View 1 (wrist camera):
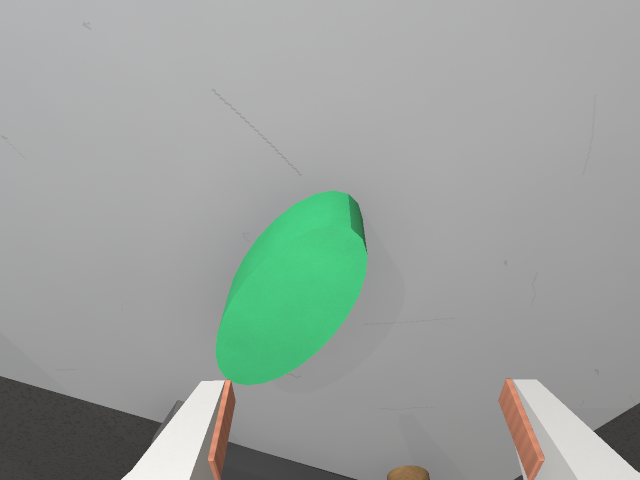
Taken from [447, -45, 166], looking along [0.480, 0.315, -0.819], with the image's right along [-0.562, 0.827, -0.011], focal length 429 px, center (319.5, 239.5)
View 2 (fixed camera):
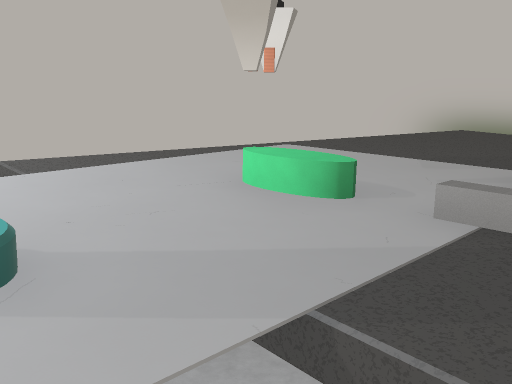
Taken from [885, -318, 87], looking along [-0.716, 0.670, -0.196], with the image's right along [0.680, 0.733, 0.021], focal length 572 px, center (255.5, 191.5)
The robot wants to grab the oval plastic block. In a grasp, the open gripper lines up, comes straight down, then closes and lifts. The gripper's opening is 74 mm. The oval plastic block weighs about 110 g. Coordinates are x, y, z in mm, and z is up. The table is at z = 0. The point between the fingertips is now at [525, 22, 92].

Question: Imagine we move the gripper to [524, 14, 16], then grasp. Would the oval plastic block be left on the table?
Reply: Yes.

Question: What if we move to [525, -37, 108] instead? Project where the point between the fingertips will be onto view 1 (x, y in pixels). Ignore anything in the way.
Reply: [144, 352]

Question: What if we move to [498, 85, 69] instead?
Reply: [557, 356]

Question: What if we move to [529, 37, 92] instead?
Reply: [397, 414]

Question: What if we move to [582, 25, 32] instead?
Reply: [283, 341]

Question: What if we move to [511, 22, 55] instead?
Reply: [383, 273]

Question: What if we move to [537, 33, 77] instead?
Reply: [366, 381]

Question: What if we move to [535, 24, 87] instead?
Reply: [347, 394]

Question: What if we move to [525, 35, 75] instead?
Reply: [395, 357]
